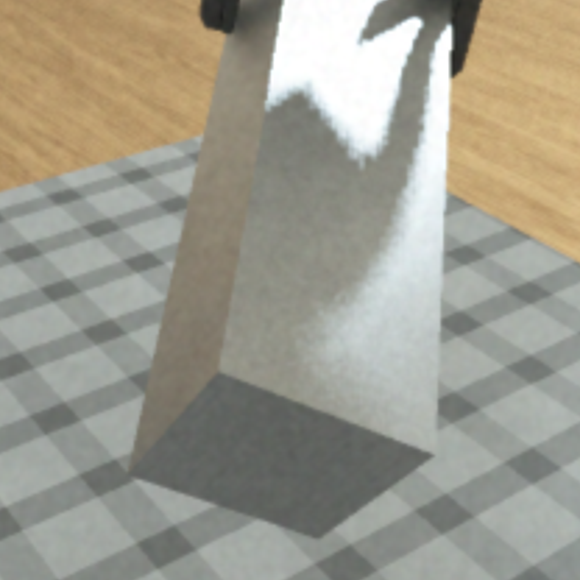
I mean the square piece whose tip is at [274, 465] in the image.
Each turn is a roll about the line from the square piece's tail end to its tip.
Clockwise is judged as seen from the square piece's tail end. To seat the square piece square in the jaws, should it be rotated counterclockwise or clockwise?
clockwise
